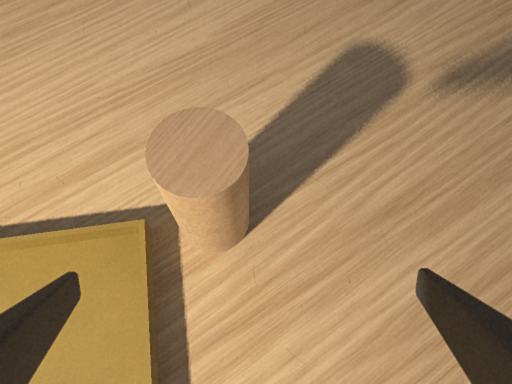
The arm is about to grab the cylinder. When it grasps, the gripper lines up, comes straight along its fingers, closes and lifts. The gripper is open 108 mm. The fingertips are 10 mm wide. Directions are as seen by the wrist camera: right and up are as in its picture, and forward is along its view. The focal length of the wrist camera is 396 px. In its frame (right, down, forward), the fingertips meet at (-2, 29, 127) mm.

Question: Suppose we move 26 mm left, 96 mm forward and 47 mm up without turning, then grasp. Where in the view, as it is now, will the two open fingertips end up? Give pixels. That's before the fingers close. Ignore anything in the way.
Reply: (108, 160) and (300, 159)

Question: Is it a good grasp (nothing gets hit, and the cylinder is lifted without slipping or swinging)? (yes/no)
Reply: yes
